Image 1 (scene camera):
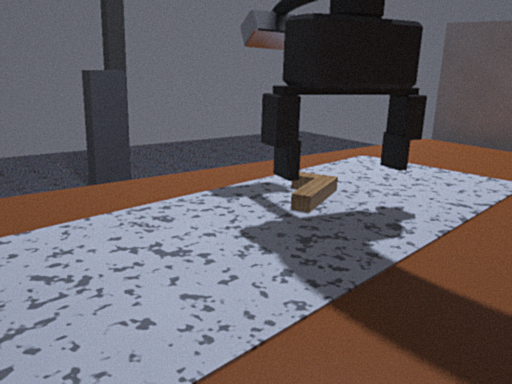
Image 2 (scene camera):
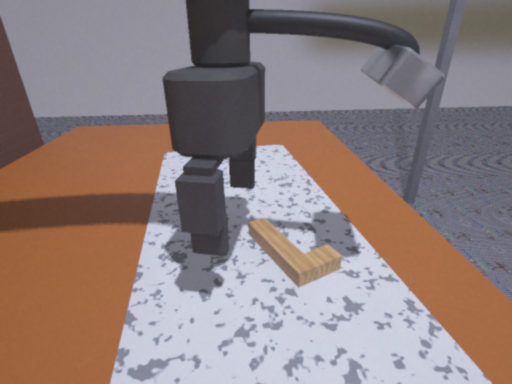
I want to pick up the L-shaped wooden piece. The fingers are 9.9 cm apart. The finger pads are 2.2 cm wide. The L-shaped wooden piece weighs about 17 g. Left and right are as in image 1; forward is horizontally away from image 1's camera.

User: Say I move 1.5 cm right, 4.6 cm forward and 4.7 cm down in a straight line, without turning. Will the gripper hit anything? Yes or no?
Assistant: Yes
